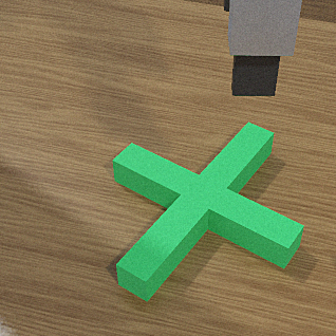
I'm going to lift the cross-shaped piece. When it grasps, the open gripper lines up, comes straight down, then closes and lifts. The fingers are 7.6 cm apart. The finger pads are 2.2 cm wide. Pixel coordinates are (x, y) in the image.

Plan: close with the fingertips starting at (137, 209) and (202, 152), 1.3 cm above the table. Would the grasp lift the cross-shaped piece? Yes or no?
Yes
